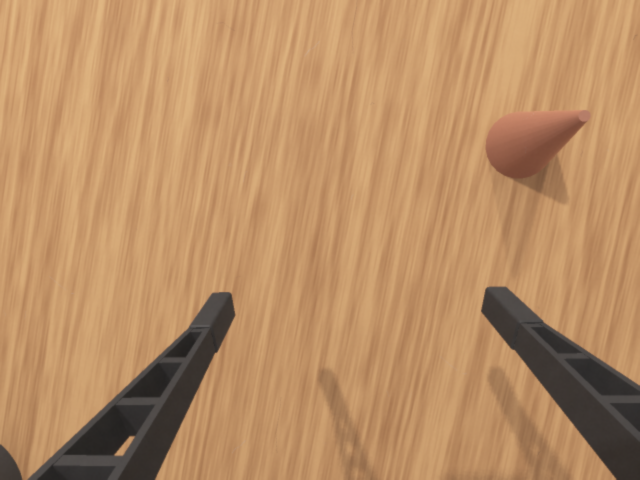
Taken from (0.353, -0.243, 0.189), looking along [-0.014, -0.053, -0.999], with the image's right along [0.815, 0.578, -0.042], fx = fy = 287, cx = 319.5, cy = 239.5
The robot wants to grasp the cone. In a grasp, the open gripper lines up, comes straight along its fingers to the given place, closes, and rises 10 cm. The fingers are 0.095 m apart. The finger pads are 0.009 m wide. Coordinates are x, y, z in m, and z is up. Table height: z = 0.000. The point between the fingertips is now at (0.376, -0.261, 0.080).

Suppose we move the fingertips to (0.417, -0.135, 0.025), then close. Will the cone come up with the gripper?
Yes

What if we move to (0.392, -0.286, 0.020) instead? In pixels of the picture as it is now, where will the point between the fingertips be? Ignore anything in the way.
(343, 326)

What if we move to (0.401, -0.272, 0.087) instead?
(394, 373)
